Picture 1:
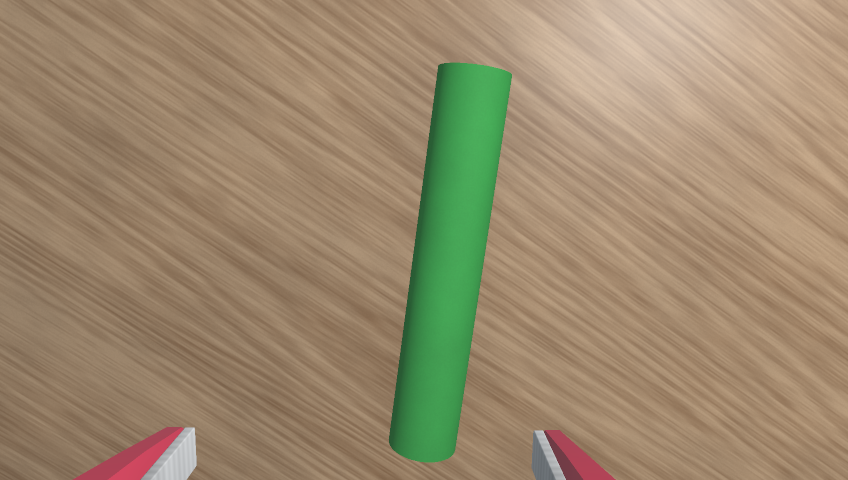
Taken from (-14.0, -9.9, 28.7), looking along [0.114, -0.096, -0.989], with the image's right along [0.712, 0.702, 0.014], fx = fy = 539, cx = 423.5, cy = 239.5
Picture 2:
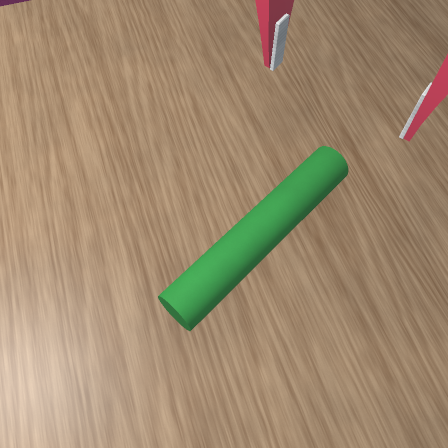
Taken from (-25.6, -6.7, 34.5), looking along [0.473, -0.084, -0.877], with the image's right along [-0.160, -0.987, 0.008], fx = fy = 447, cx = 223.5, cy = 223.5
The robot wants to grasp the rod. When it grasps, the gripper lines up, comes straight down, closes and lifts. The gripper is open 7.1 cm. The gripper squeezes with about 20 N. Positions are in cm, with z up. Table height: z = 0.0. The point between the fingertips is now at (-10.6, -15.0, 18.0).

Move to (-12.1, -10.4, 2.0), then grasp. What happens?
It's held firmly, and lifts cleanly.

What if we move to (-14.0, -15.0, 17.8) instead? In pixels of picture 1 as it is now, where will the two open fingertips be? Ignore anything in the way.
(76, 332) and (417, 336)

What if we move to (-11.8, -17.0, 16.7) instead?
(124, 437) and (424, 439)

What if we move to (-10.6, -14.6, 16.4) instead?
(237, 396) and (530, 399)

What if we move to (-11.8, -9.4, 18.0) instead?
(336, 215) and (691, 221)
